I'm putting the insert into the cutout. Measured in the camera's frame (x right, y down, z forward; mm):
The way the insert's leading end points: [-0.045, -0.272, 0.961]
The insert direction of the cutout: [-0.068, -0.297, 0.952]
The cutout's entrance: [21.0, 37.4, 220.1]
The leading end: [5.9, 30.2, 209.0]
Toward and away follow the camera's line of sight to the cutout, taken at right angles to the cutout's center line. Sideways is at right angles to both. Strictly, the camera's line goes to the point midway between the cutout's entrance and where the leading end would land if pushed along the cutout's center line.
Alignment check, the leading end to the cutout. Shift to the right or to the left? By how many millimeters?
12 mm right
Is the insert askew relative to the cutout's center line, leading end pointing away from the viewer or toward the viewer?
away
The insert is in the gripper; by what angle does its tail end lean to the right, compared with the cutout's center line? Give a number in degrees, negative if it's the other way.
-1
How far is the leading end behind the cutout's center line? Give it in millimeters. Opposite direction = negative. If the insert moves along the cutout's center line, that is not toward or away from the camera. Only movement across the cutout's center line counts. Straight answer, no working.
-14
